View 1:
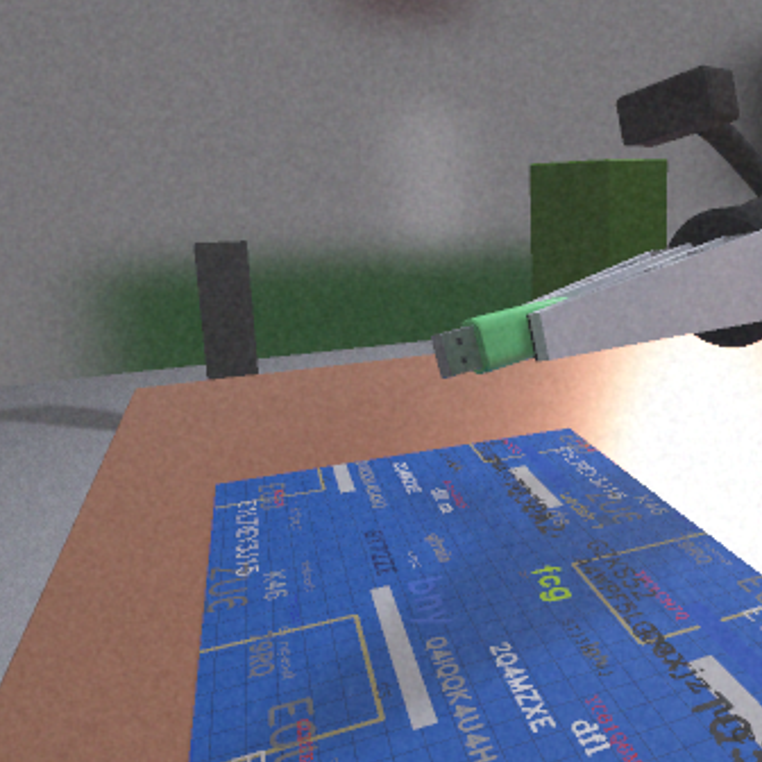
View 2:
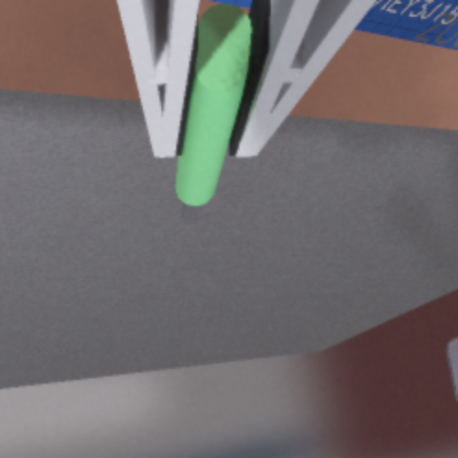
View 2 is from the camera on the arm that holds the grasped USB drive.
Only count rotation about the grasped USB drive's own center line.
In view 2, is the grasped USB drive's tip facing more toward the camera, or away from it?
away
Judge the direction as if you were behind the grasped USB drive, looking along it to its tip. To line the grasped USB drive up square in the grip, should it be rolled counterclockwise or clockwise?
counterclockwise
